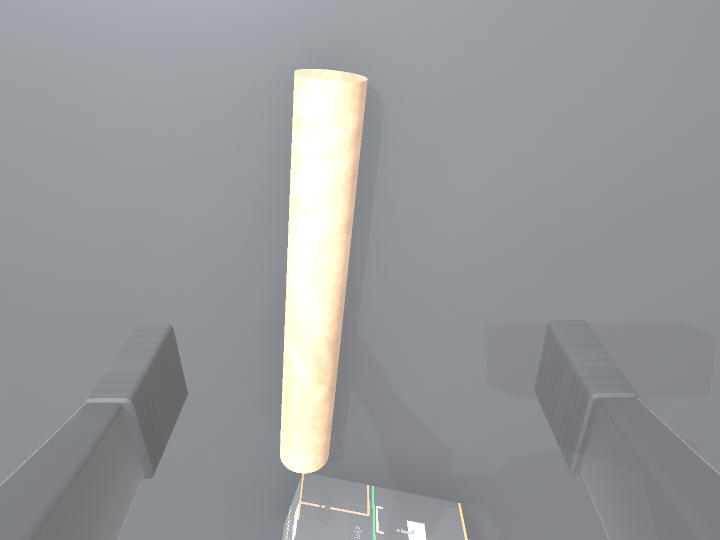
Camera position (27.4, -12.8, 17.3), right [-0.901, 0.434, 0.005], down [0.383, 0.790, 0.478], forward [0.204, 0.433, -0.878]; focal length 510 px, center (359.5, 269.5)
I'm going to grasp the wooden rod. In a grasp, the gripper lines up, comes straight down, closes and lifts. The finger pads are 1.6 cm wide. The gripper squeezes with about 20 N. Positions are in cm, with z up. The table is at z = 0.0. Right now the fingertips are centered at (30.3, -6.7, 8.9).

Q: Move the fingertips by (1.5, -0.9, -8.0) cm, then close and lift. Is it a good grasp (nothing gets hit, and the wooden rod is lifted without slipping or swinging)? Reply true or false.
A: true

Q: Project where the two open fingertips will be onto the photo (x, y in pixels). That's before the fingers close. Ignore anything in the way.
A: (200, 210) and (418, 208)
